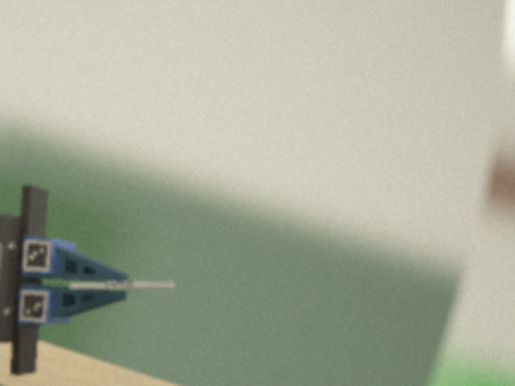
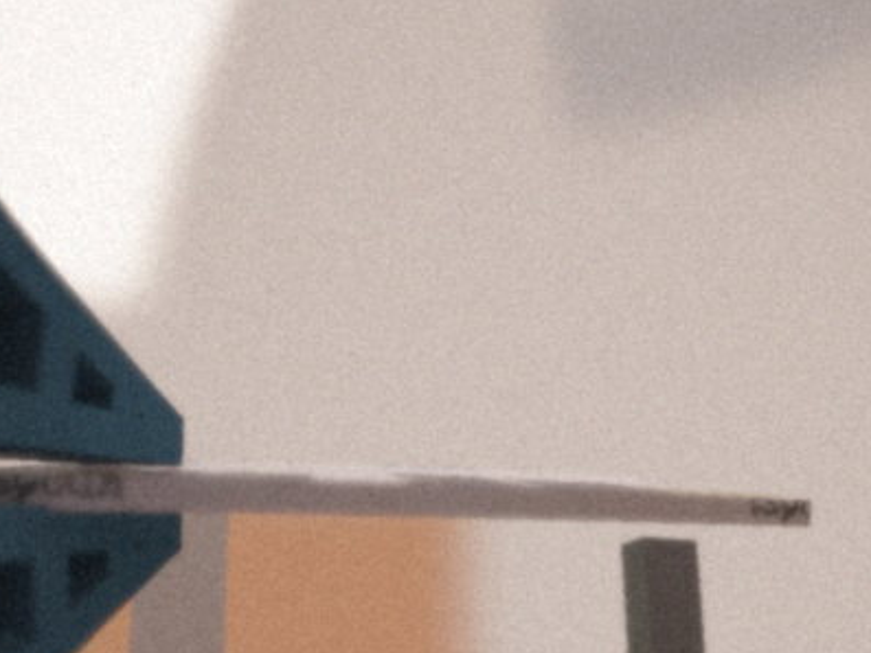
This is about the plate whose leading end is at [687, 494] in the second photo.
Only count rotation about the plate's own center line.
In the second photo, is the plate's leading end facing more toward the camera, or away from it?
away

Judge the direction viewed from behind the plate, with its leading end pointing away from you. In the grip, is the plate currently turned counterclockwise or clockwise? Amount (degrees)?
4 degrees clockwise
